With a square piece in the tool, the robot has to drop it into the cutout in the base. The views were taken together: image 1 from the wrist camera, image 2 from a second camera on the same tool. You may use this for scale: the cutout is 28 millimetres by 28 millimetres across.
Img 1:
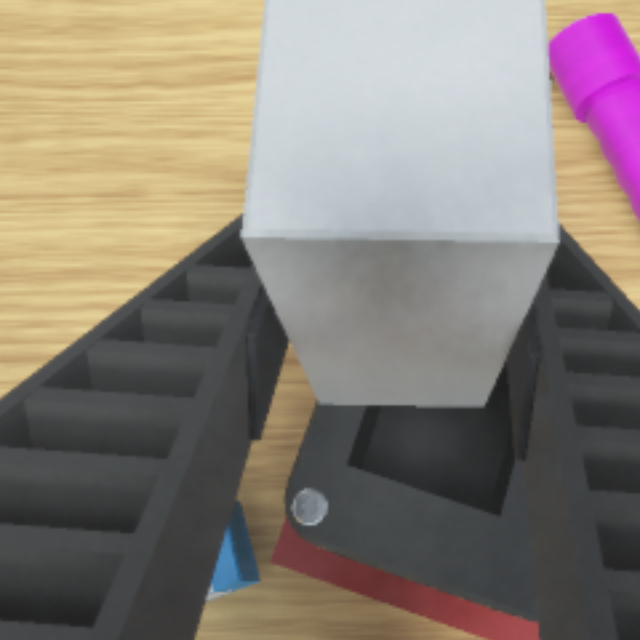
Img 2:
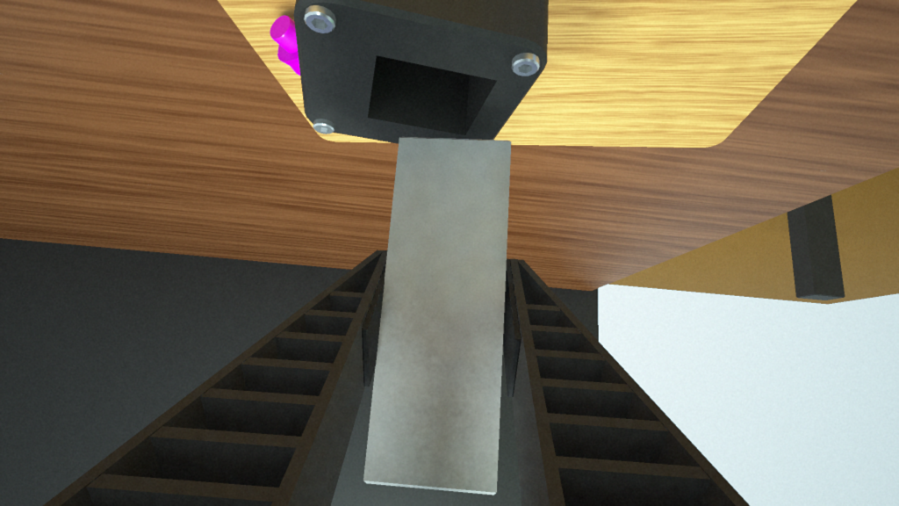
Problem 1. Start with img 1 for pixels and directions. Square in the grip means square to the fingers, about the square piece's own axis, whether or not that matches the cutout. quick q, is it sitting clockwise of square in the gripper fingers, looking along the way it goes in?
no

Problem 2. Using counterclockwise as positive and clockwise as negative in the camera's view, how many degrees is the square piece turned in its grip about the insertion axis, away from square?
+3°

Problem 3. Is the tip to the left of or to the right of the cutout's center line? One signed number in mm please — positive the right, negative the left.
-7.7

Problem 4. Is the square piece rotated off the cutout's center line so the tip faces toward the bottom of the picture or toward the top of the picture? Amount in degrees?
0°

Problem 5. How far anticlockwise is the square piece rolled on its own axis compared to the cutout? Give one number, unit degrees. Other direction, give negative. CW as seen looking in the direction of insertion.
17

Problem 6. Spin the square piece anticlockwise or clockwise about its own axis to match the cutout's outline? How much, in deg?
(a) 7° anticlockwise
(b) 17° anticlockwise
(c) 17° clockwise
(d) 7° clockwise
c

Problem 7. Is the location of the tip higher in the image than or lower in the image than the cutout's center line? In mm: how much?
13.0 mm higher

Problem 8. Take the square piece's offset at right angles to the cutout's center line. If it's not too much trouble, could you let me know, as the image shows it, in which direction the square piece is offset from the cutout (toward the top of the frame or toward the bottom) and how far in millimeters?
Toward the top of the frame, 13.0 mm
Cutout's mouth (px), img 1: [445, 412]
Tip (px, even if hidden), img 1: [403, 326]
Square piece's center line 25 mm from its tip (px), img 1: [403, 282]
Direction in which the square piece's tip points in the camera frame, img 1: [0.00, 0.40, 0.92]
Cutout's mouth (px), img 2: [426, 100]
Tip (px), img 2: [457, 161]
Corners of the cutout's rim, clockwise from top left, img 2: [376, 55], [497, 80], [465, 135], [367, 117]
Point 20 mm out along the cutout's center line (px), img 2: [420, 173]
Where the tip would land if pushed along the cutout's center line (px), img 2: [459, 127]
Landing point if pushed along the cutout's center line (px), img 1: [403, 341]
